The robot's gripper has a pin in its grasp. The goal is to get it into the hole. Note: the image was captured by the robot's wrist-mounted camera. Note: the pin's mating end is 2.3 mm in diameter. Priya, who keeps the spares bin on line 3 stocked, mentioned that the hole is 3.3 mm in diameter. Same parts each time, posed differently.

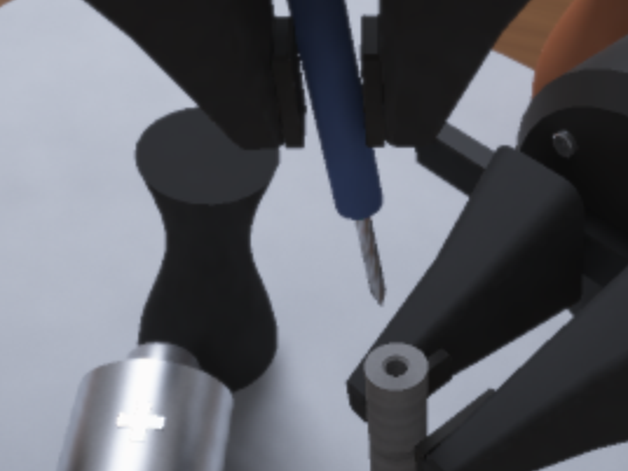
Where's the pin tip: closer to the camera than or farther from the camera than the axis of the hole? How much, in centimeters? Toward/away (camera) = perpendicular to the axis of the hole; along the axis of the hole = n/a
0.39 cm farther
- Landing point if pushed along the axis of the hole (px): (383, 347)
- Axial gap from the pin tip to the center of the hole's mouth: 0.86 cm

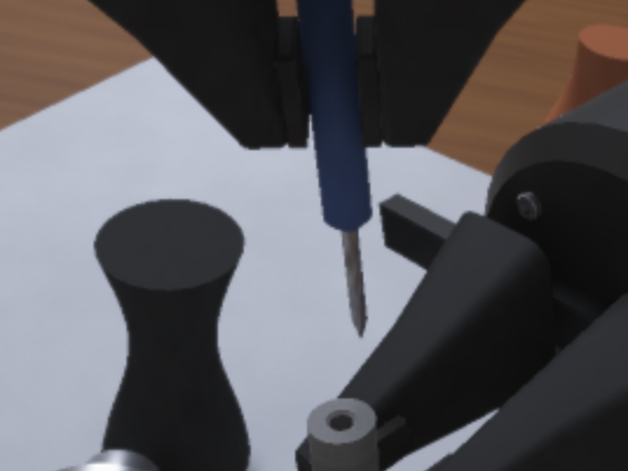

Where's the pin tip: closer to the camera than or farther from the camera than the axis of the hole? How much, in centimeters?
0.91 cm farther
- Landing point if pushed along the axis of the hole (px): (364, 376)
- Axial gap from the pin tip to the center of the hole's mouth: 0.68 cm

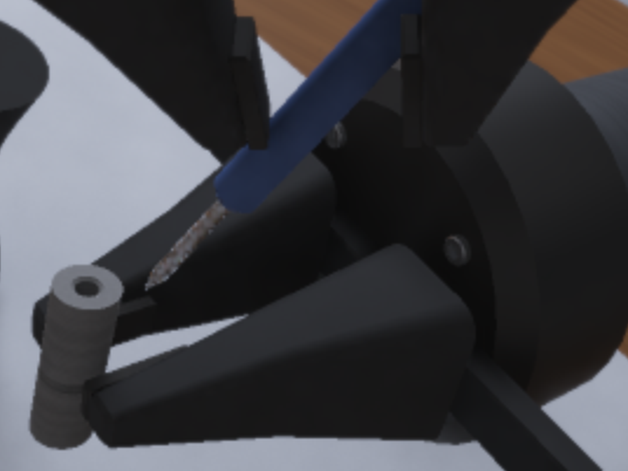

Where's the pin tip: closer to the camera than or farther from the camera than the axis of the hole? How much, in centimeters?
0.09 cm closer
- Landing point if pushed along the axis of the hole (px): (143, 299)
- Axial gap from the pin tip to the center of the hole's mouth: 0.20 cm

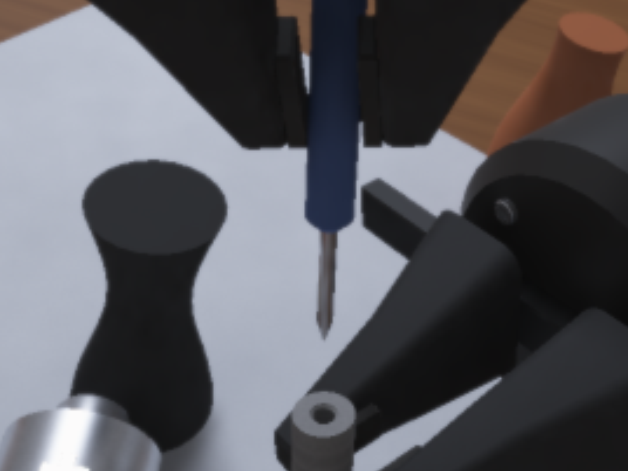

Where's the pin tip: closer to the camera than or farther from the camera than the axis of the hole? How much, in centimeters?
0.00 cm
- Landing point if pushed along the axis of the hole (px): (322, 413)
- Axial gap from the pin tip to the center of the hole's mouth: 1.43 cm

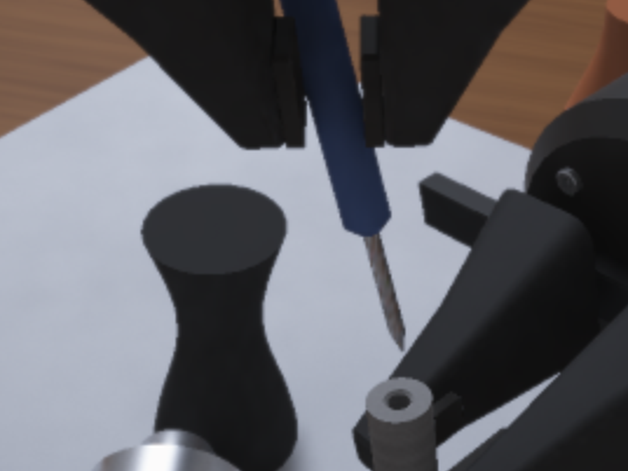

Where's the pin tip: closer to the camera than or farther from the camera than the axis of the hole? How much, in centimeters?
0.08 cm farther
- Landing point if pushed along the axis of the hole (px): (407, 394)
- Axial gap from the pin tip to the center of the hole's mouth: 0.78 cm

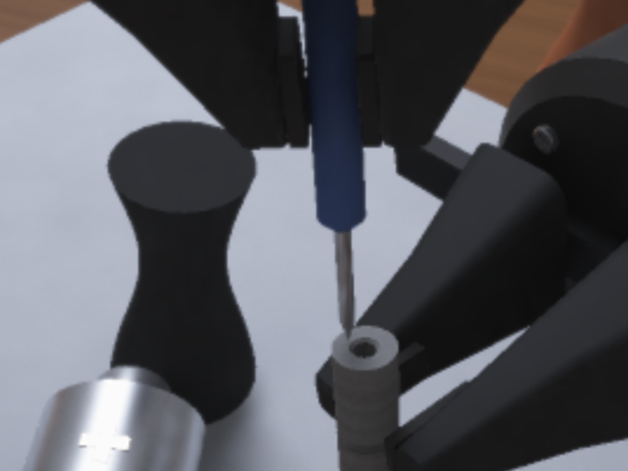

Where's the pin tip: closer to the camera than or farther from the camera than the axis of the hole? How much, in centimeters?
0.20 cm farther
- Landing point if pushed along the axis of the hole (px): (348, 339)
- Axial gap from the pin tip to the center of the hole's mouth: 0.02 cm

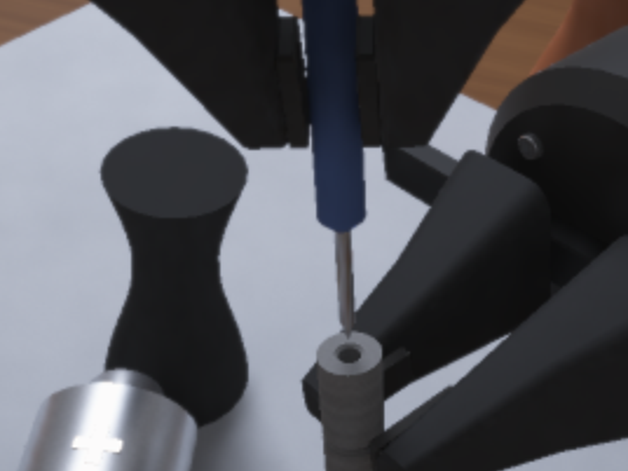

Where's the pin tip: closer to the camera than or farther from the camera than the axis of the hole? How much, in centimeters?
0.00 cm
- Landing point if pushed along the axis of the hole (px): (349, 353)
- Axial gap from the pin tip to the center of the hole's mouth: 0.27 cm

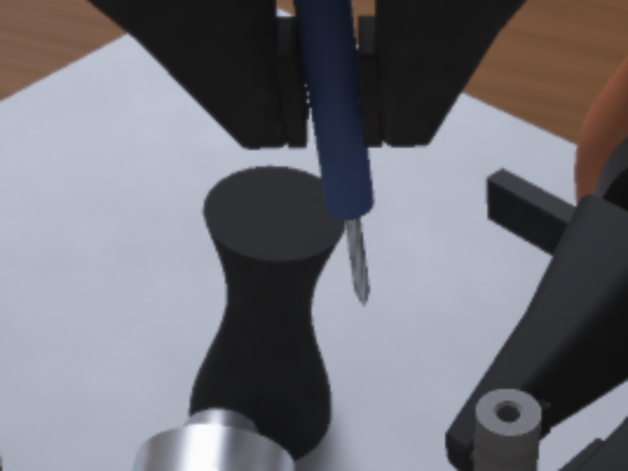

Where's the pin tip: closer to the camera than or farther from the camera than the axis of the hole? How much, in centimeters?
1.02 cm farther
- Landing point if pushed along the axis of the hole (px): (366, 362)
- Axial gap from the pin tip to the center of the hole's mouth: 1.09 cm
